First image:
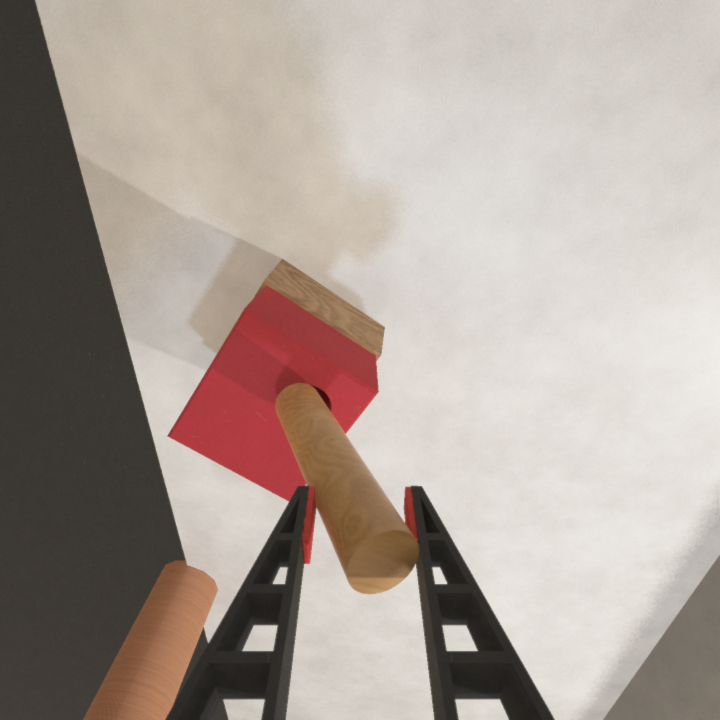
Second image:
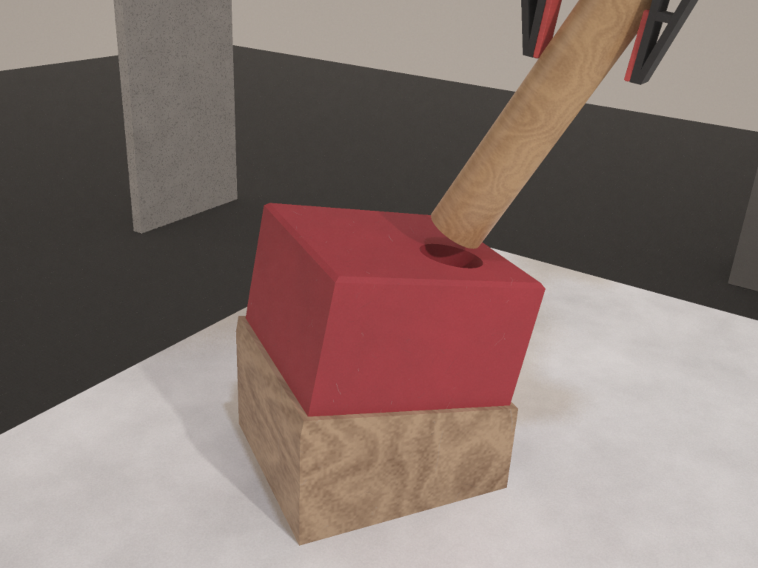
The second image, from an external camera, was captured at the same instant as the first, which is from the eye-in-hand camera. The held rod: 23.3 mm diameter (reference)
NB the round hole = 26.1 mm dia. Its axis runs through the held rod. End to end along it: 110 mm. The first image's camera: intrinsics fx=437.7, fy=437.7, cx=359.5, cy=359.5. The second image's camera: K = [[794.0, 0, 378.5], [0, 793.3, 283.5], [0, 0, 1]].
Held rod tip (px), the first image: (297, 404)
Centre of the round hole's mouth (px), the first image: (307, 406)
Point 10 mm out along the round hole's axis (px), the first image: (305, 415)
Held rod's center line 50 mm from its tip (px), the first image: (325, 455)
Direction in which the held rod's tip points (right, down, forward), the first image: [-0.36, -0.34, 0.87]
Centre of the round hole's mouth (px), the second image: (451, 255)
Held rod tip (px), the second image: (455, 229)
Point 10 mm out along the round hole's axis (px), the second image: (457, 232)
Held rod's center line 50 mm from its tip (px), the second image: (528, 128)
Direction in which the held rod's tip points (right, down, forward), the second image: [-0.50, 0.73, 0.46]
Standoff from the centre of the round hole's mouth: 8.9 mm
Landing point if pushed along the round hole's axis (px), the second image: (450, 250)
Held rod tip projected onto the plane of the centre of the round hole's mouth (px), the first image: (300, 396)

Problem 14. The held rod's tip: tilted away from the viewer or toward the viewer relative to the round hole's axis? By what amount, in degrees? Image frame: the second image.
Away, 7.4 degrees

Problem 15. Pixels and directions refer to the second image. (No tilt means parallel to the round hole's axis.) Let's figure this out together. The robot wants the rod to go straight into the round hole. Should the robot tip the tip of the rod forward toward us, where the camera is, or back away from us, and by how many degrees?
Forward toward us, 7.4 degrees.

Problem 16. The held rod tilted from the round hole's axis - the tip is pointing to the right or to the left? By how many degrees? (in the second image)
Left, 19.9 degrees

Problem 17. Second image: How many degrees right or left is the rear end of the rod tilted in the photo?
19.9° right.

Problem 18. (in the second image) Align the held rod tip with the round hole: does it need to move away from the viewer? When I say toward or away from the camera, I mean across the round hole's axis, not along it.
No

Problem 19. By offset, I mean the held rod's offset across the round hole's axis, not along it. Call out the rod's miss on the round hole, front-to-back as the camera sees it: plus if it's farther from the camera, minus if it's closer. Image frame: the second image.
+7.1 mm

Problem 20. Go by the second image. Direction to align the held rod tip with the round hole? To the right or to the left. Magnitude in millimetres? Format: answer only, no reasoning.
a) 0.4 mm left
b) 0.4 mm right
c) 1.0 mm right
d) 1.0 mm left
c

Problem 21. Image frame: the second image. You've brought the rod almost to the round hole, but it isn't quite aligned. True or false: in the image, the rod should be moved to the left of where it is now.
False

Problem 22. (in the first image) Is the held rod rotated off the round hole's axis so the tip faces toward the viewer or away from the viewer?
Away

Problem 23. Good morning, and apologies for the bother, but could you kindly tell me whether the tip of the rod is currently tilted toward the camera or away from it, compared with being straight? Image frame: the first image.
Away
